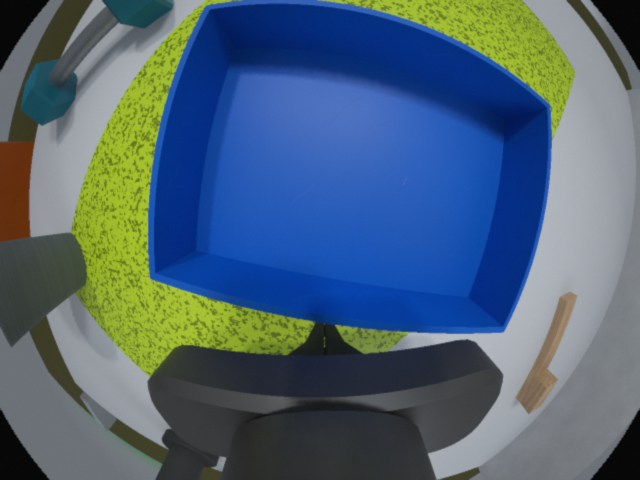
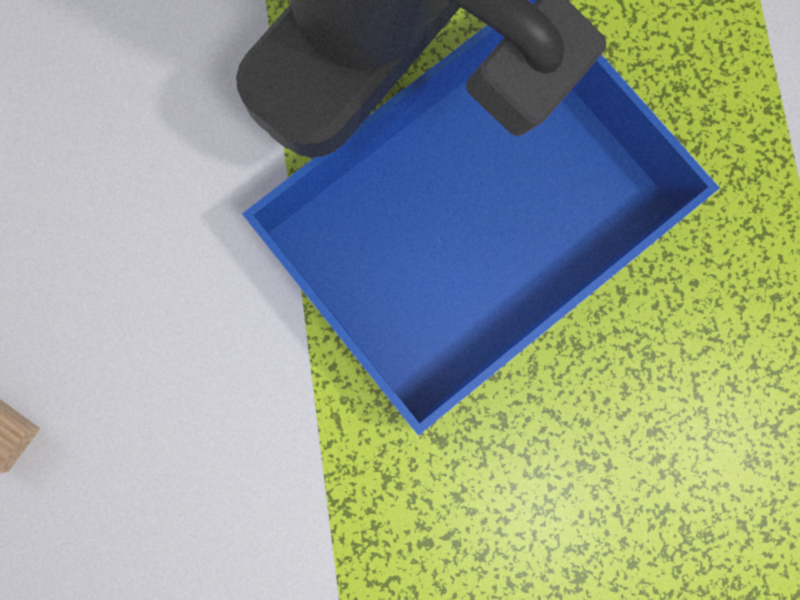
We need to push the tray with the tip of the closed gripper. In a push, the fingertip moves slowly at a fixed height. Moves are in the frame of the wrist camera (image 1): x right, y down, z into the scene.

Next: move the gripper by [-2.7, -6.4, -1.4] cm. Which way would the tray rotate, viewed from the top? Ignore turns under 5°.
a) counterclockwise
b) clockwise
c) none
b

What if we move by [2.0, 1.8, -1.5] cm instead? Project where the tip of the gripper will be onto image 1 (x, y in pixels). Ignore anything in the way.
[359, 363]

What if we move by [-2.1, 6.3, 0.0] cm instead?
[294, 403]
